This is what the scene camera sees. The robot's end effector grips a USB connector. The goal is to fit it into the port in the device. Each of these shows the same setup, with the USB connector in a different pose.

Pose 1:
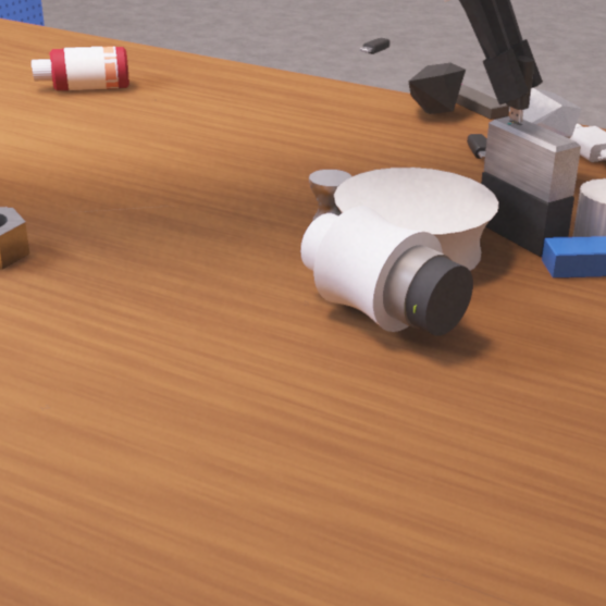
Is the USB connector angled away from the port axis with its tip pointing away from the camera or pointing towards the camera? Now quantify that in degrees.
0 deg
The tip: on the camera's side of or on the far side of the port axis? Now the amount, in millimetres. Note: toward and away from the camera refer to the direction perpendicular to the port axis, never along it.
0 mm
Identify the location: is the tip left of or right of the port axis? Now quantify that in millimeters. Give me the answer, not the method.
0 mm
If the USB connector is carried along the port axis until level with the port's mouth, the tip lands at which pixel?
[515, 122]
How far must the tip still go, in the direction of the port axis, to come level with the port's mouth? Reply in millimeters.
1 mm

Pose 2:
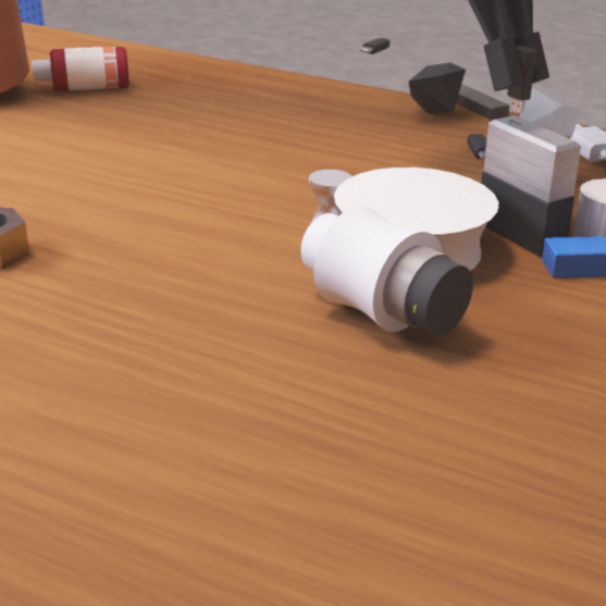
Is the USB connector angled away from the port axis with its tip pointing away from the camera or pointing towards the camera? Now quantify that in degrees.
0 deg
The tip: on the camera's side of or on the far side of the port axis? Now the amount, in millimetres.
0 mm
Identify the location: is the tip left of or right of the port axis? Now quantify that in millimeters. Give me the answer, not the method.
0 mm
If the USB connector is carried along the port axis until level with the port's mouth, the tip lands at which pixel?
[515, 122]
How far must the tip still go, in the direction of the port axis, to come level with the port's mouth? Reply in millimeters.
6 mm

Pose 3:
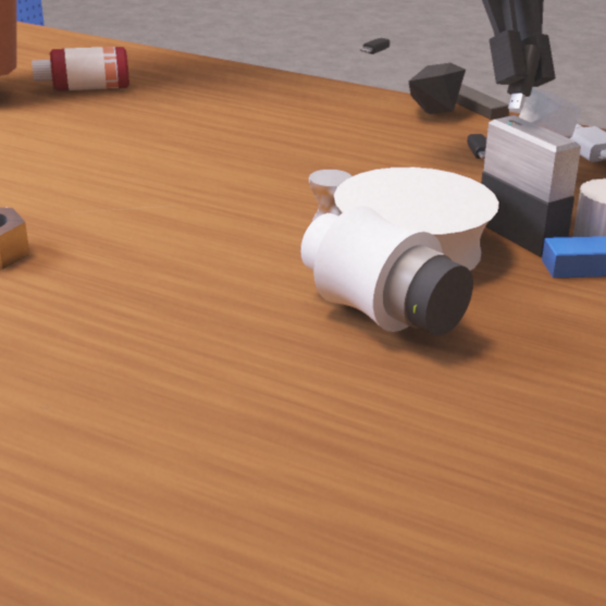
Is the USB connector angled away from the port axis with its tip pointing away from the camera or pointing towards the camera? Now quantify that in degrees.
31 deg towards
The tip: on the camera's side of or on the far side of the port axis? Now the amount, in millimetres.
3 mm to the camera's side
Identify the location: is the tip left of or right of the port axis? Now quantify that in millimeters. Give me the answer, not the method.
1 mm left
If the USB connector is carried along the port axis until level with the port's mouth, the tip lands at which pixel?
[513, 124]
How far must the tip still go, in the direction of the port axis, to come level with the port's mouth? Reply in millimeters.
8 mm

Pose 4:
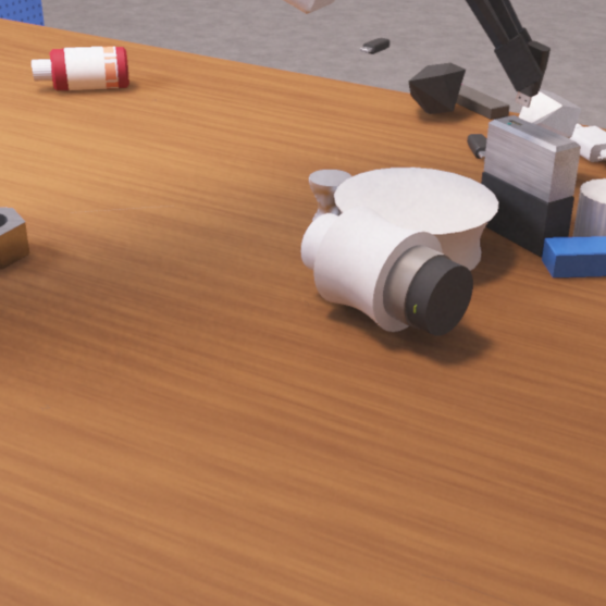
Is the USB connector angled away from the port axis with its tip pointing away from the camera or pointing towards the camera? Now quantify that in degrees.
7 deg away
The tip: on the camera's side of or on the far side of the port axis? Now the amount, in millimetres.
2 mm to the camera's side
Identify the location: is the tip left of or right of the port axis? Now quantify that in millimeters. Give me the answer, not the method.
2 mm right
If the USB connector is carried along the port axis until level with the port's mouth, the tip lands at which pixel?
[519, 124]
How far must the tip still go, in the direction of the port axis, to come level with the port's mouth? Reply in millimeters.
10 mm
